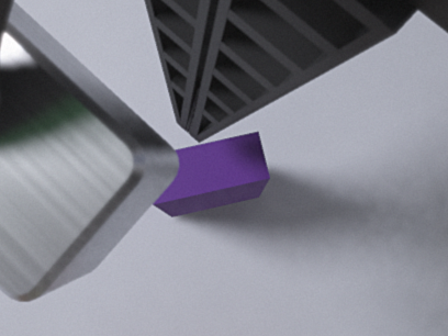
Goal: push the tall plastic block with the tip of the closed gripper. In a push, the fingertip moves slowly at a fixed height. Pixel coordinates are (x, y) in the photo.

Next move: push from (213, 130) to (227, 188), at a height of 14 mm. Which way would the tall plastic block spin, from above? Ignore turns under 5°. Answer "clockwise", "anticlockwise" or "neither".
clockwise
